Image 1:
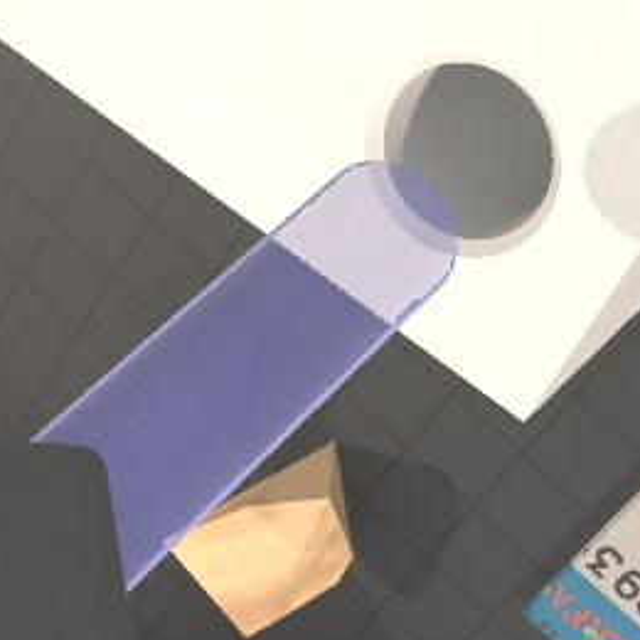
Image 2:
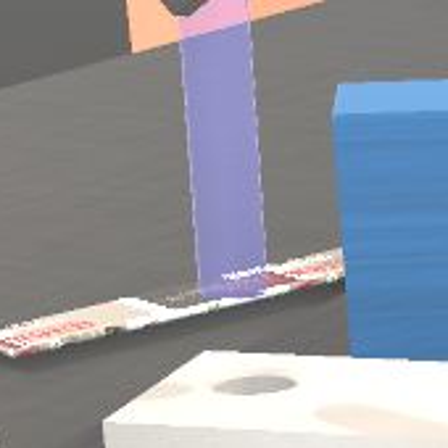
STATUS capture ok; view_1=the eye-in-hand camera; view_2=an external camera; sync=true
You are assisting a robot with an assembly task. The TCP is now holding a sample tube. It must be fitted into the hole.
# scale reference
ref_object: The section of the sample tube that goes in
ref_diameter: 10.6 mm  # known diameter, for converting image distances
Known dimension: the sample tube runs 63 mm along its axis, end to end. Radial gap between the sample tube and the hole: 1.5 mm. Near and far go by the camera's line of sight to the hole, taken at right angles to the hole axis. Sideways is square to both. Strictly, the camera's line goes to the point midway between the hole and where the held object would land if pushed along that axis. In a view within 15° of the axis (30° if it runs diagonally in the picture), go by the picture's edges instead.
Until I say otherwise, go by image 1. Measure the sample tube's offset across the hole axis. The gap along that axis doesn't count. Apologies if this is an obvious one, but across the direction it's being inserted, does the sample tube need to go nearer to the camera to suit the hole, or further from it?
further
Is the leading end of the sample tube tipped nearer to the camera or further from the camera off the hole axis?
Nearer
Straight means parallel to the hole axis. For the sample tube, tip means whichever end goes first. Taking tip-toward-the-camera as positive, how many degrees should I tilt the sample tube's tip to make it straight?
-6 degrees
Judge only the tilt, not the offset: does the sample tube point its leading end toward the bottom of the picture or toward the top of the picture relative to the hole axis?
Up
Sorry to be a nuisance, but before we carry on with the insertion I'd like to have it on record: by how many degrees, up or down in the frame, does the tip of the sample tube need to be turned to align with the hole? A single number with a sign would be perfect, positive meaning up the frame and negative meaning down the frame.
-3°
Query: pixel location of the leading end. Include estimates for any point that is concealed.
[394, 225]
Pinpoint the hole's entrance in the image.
[460, 157]
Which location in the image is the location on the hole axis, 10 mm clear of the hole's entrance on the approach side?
[396, 205]
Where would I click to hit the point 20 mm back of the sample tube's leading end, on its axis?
[239, 367]
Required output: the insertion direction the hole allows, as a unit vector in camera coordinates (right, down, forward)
[0.60, -0.49, 0.63]
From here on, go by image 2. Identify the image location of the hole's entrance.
[254, 381]
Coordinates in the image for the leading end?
[234, 294]
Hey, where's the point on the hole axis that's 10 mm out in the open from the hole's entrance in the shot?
[248, 319]
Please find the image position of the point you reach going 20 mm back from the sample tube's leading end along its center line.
[224, 164]
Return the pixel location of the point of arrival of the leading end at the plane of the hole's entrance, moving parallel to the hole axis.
[242, 382]
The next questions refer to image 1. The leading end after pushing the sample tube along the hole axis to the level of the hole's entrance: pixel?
[484, 155]
